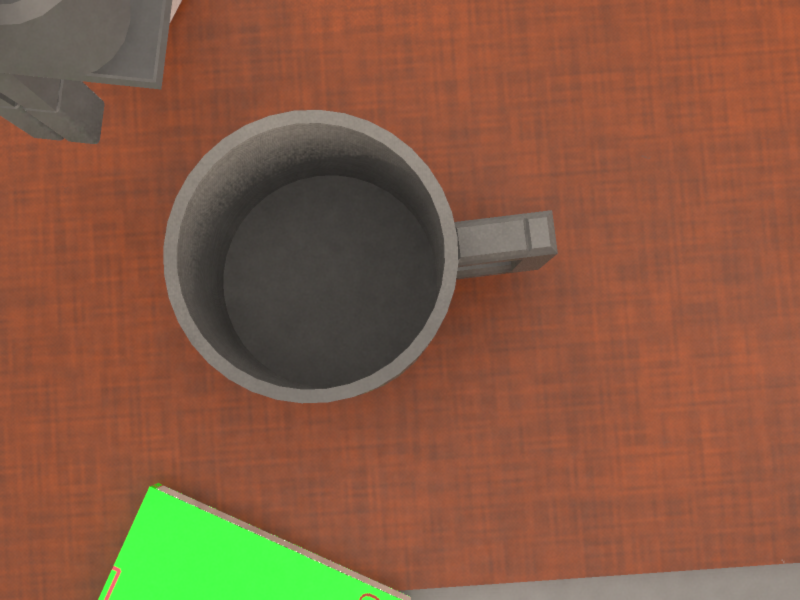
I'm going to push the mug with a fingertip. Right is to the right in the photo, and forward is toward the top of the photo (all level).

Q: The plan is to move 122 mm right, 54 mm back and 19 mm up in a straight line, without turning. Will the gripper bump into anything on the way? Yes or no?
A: Yes
